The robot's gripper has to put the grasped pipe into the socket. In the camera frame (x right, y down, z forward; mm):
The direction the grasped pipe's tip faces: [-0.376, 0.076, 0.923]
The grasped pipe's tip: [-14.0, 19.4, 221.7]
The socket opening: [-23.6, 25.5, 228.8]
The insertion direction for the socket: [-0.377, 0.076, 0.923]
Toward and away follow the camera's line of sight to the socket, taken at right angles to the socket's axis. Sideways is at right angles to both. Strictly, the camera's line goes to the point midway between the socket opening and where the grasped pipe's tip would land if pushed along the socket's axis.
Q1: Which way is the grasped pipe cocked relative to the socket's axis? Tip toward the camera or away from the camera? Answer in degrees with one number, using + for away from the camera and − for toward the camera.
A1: 0
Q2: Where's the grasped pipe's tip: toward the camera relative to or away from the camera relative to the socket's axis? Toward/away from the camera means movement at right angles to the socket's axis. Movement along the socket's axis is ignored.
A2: Away
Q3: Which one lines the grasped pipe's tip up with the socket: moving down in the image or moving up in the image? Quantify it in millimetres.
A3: 6 mm down
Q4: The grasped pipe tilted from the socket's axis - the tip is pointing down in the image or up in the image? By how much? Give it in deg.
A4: 0°
